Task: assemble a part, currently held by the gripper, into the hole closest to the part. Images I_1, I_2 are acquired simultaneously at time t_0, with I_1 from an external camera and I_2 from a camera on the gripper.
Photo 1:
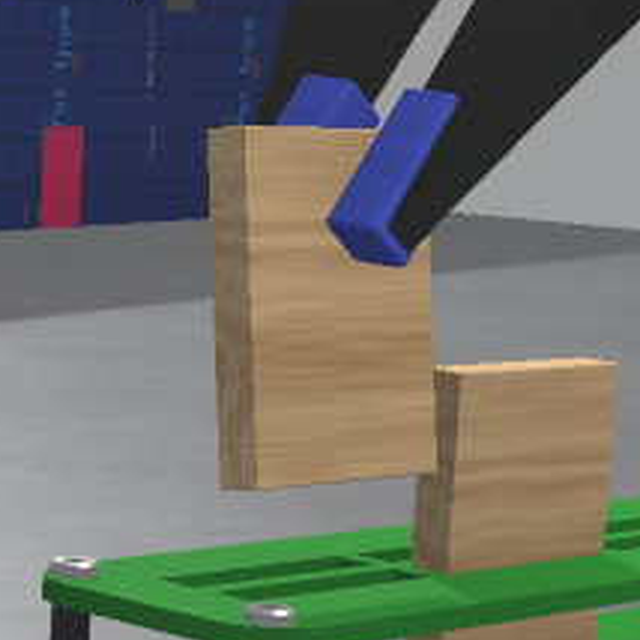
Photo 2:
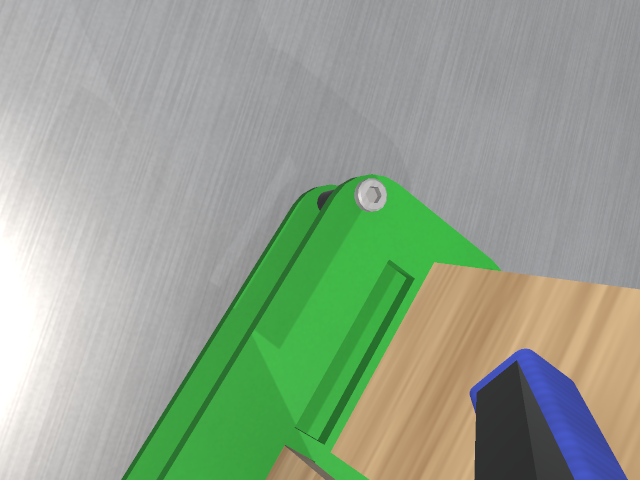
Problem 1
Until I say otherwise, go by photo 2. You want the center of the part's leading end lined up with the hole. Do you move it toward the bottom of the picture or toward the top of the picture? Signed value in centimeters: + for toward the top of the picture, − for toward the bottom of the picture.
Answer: 0.00
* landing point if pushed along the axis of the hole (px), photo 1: (324, 584)
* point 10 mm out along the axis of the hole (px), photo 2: (386, 358)
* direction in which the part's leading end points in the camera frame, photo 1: [0.03, 1.00, 0.05]
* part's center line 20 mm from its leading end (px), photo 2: (491, 398)
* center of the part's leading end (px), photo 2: (396, 362)

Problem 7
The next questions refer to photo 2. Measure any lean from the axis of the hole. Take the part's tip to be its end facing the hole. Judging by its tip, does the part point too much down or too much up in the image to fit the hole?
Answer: up

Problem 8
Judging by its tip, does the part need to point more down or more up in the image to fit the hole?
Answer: down
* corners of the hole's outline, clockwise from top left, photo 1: (212, 592), (393, 568), (431, 576), (251, 601)
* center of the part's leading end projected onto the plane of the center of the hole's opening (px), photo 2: (358, 349)
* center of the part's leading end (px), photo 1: (331, 481)
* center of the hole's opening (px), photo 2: (357, 349)

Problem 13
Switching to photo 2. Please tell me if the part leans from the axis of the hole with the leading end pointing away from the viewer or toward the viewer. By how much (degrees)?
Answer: toward, 8°

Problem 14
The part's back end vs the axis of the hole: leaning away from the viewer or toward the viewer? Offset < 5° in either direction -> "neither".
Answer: away
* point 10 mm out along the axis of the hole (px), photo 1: (330, 506)
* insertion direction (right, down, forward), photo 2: [-0.41, 0.02, 0.91]
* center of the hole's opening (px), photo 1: (325, 584)
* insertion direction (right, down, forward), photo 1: [-0.06, 0.99, 0.14]
